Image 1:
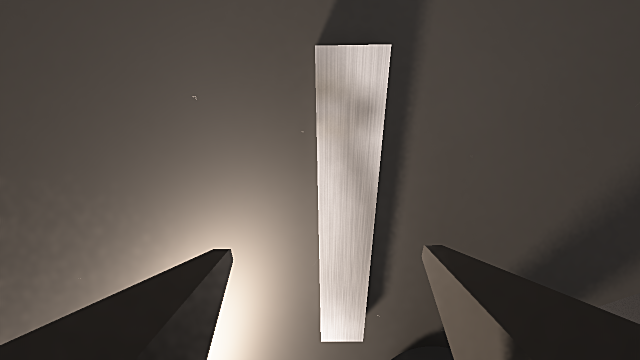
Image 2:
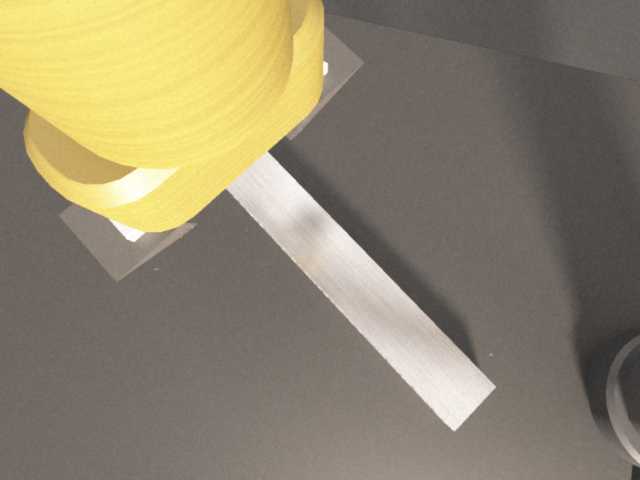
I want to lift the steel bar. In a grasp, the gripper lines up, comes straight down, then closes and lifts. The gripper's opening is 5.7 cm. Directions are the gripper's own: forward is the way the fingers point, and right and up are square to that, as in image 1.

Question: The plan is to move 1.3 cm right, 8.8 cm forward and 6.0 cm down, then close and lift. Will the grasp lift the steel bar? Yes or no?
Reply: Yes

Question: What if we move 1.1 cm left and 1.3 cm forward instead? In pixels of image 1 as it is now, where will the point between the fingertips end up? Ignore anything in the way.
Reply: (294, 227)

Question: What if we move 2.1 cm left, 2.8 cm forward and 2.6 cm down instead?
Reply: (279, 254)

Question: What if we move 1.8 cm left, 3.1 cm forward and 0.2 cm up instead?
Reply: (281, 197)

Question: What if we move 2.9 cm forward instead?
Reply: (325, 201)

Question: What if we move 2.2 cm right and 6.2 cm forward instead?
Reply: (368, 168)

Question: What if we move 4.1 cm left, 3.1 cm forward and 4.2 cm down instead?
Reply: (243, 276)

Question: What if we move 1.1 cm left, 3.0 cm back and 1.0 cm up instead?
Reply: (267, 327)

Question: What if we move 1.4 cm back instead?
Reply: (327, 291)
